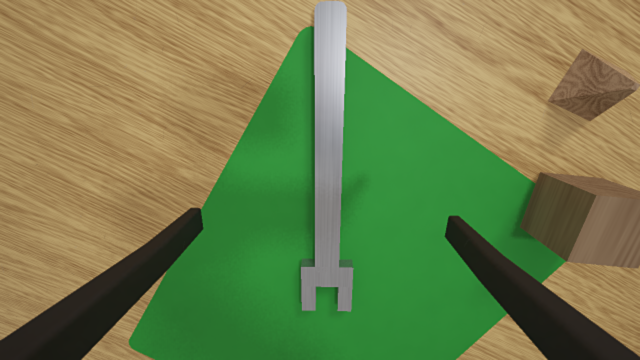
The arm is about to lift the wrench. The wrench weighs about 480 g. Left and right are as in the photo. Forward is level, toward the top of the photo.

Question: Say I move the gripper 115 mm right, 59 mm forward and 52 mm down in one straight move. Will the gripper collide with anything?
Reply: No.

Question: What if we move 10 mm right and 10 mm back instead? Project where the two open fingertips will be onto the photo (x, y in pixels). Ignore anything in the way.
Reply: [228, 240] and [467, 247]

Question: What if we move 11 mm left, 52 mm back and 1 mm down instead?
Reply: [195, 314] and [406, 322]

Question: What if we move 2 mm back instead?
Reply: [202, 223] and [445, 231]

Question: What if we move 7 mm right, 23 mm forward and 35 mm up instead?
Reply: [163, 201] and [536, 212]

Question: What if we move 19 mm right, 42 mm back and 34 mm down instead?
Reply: [268, 258] and [444, 263]

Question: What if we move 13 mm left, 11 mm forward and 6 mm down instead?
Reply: [174, 190] and [412, 197]

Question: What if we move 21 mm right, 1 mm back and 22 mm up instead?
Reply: [235, 250] and [534, 260]
